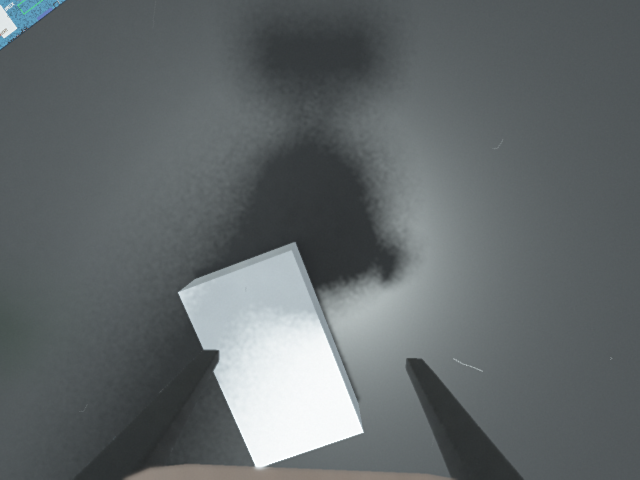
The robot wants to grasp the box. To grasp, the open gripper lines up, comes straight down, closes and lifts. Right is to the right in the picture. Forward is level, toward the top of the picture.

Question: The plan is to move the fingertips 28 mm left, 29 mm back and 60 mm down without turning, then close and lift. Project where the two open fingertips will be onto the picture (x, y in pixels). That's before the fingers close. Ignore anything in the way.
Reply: (197, 356) and (327, 362)

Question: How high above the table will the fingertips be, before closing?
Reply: 11 mm

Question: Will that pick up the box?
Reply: No
